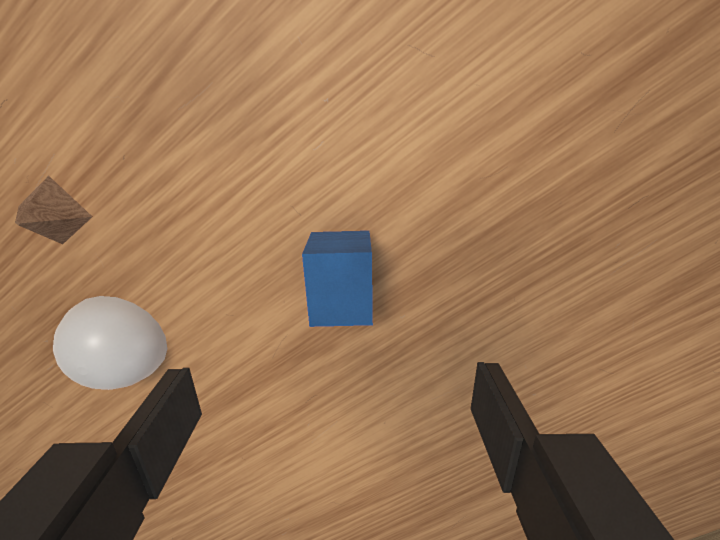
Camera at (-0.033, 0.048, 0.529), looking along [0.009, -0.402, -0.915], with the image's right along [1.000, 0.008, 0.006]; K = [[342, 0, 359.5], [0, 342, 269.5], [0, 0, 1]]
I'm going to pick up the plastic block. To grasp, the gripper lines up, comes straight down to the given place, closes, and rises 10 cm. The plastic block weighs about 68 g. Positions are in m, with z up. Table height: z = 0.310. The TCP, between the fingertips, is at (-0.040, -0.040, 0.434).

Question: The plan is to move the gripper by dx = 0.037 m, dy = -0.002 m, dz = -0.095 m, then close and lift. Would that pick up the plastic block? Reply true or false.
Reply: false

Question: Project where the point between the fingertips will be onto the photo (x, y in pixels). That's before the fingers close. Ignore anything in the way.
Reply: (404, 279)
